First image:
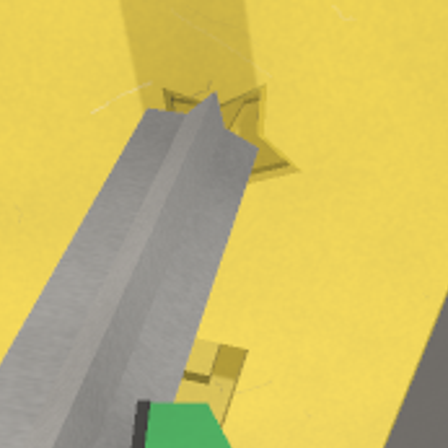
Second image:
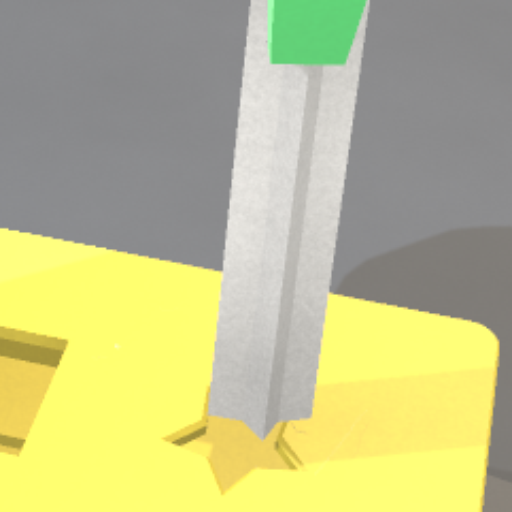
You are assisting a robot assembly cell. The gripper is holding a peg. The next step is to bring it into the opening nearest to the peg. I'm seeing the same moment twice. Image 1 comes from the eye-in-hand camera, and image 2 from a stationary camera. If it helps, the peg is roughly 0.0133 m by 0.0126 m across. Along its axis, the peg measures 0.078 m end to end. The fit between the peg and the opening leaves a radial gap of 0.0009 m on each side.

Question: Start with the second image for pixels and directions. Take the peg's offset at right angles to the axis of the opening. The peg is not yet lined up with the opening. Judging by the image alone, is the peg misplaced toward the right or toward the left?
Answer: Toward the right
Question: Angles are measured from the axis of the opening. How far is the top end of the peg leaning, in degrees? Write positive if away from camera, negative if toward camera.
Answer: +8°
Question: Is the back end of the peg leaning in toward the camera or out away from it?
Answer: away
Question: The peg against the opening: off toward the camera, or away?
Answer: away
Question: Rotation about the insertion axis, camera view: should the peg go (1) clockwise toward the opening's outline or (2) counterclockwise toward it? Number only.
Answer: 1
